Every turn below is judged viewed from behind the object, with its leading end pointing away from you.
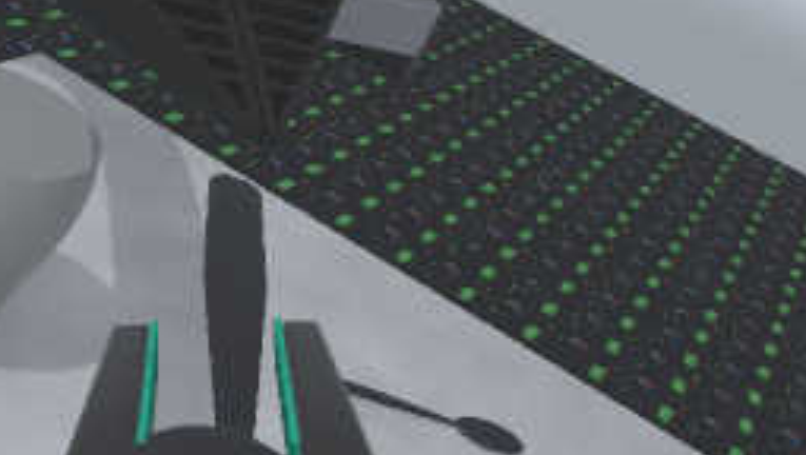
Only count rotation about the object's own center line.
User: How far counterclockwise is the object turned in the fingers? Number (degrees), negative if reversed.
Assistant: -22
